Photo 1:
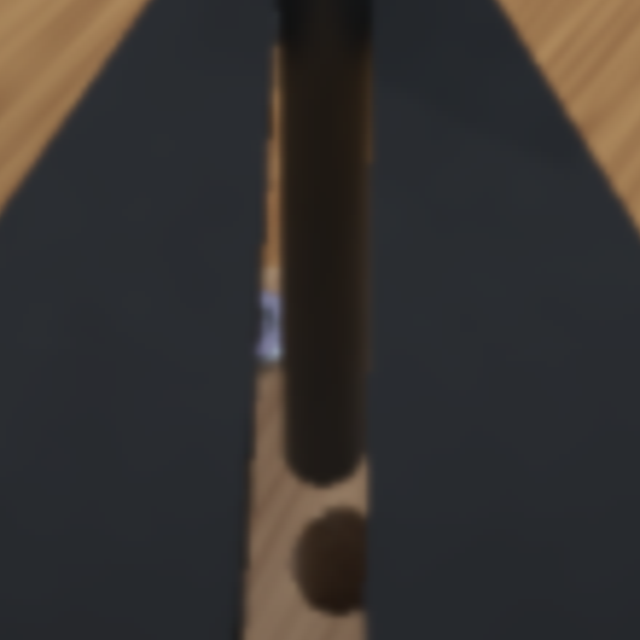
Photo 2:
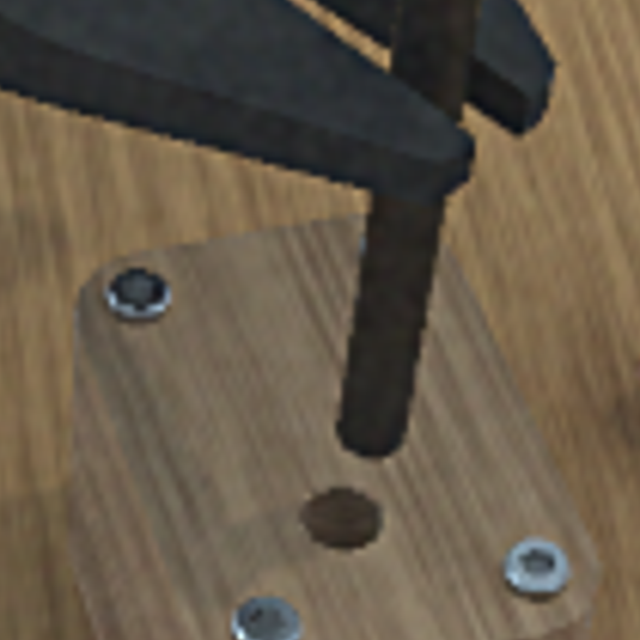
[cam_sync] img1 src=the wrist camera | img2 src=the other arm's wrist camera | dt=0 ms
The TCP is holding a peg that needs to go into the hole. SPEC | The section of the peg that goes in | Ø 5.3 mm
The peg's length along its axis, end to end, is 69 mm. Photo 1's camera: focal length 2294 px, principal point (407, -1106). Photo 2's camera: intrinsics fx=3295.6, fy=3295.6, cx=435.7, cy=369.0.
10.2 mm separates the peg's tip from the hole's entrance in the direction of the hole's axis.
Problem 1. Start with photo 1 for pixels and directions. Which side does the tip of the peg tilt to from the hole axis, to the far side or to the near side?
Near side
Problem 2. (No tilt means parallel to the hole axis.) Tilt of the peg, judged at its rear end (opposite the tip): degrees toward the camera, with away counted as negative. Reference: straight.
-3°
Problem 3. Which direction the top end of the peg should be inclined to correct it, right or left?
It should be inclined to the left.
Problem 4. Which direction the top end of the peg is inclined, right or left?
It is inclined to the right.
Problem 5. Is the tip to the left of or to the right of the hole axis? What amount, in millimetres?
Left, 1 mm
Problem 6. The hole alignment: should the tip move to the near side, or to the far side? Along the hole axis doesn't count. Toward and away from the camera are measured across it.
Near side
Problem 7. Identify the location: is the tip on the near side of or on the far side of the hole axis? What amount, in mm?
Far side, 1 mm
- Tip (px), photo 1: (324, 447)
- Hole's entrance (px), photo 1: (341, 560)
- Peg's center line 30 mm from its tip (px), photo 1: (325, 106)
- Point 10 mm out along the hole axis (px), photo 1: (335, 466)
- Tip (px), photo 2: (370, 433)
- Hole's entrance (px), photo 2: (342, 517)
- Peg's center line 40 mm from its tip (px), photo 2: (430, 64)
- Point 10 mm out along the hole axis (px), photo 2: (353, 432)
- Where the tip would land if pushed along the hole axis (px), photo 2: (359, 519)
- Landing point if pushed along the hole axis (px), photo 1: (330, 542)
